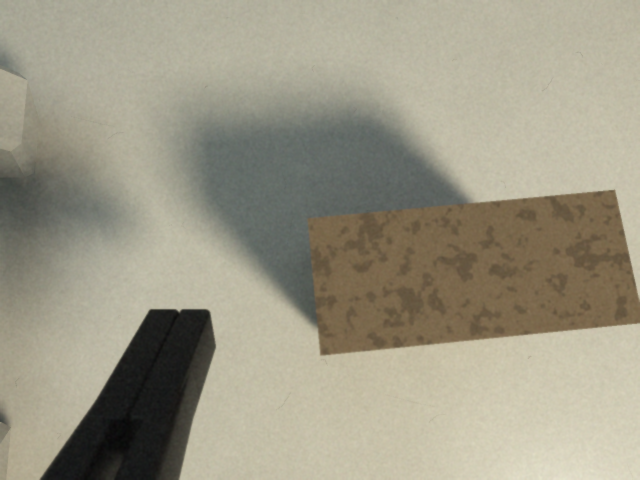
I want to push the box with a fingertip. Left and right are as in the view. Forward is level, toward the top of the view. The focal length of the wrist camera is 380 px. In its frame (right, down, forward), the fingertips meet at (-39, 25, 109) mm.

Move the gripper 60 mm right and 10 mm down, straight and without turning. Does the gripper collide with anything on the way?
Yes
